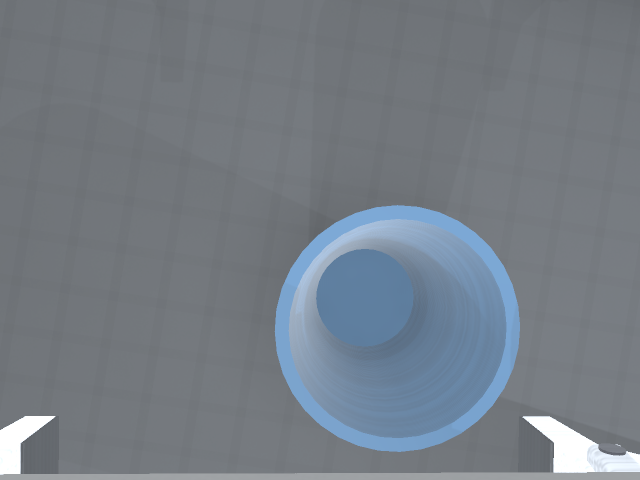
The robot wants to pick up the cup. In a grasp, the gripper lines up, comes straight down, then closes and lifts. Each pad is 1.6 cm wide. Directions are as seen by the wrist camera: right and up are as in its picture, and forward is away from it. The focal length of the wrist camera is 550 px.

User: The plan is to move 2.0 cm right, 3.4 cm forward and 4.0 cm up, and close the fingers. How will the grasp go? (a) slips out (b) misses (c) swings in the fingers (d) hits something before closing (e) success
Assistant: e

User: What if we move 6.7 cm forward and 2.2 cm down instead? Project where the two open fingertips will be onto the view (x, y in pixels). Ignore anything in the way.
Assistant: (150, 440) and (450, 440)
